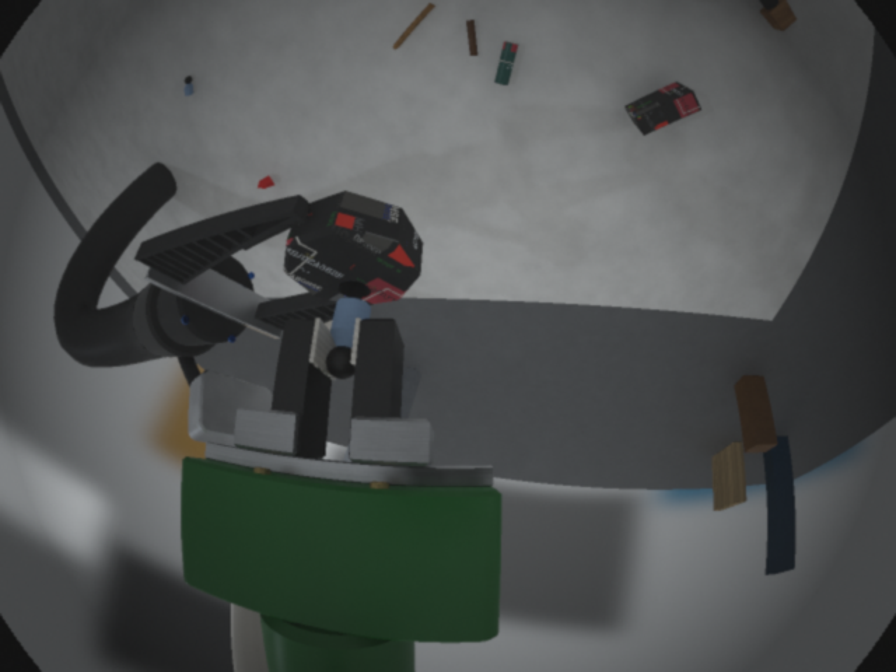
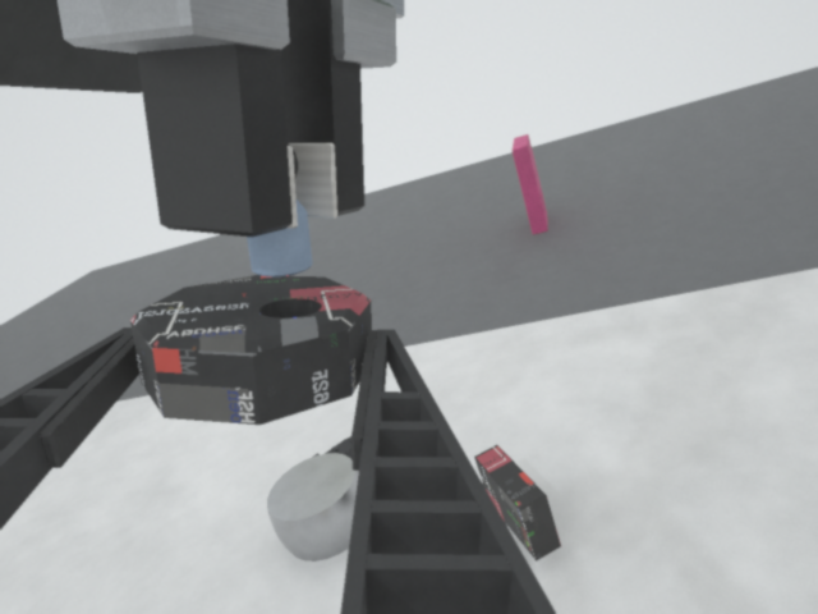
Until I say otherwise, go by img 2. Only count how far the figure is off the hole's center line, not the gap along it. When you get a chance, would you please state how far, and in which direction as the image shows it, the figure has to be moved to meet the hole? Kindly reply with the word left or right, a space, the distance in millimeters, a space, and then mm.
right 1 mm
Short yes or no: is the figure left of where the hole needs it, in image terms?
Yes
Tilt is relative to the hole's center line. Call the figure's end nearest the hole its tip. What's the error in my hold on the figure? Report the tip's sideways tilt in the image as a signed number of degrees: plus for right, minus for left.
2°
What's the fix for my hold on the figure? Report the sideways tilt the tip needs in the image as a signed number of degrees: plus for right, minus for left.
-2°
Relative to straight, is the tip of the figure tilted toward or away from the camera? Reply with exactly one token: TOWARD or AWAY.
AWAY
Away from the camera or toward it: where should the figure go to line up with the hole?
Toward it
